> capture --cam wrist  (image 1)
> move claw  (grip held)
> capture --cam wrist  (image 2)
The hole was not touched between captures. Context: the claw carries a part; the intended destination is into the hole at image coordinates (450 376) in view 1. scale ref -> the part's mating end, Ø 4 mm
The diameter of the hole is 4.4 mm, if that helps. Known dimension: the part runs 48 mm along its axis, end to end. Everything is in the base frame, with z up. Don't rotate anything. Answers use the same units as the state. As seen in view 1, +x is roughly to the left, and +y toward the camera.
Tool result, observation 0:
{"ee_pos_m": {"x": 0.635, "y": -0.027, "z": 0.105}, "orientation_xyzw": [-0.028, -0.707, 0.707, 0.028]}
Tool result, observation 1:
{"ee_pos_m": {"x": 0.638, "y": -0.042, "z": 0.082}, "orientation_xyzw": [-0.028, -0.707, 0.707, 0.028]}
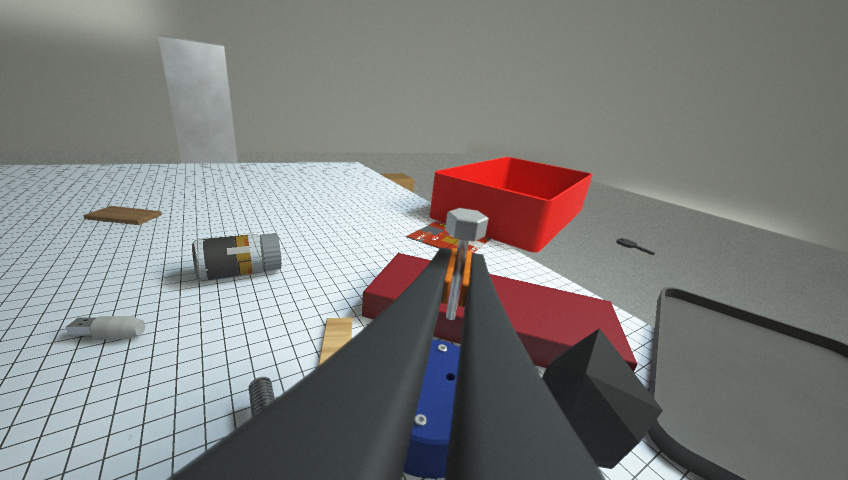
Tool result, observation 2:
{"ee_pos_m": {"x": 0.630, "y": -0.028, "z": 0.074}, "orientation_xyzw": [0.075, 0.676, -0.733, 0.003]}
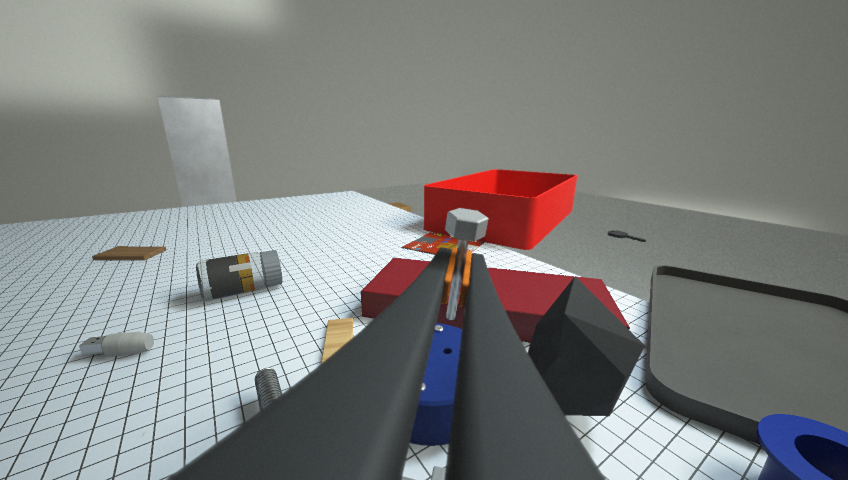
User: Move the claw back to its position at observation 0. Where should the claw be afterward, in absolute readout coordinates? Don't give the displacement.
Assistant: {"x": 0.635, "y": -0.027, "z": 0.105}

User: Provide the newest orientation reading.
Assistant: [0.075, 0.676, -0.733, 0.003]

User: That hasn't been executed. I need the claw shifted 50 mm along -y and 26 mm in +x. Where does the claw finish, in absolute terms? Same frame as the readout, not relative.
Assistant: {"x": 0.656, "y": -0.078, "z": 0.074}
